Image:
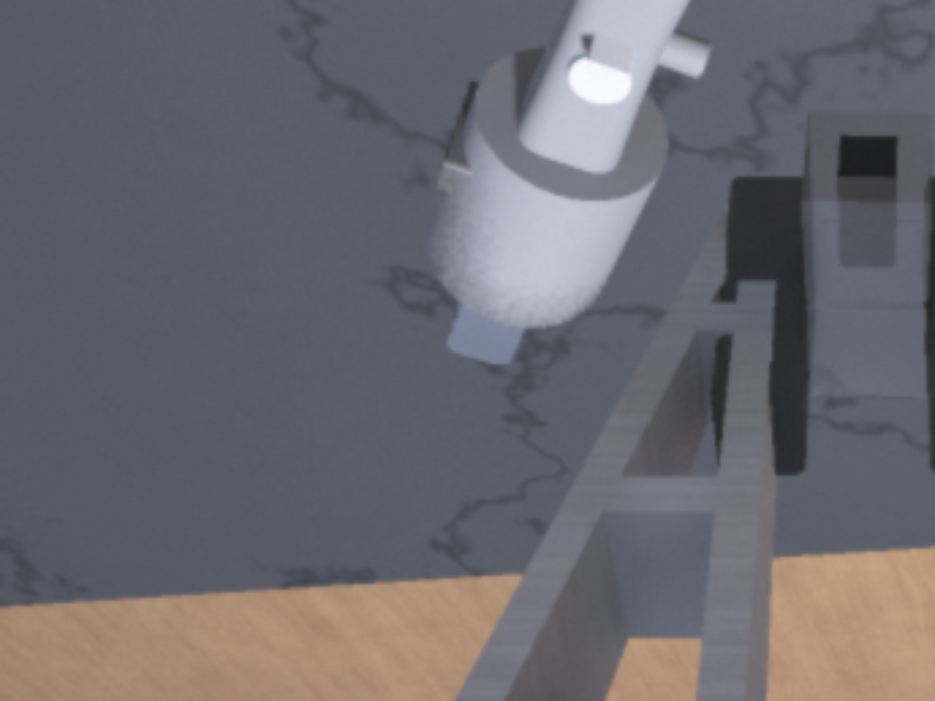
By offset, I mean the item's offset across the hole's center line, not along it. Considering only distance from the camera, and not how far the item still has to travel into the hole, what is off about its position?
It is too close to the camera

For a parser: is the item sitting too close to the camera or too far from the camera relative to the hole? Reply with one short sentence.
It is too close to the camera.

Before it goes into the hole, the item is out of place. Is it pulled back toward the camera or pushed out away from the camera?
Pulled back

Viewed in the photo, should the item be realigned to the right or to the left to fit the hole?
Right

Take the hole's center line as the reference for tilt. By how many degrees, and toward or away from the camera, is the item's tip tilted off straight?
4.7 degrees, away from the camera.

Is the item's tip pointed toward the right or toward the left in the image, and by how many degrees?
Toward the left, 23.6°

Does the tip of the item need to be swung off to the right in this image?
Yes.
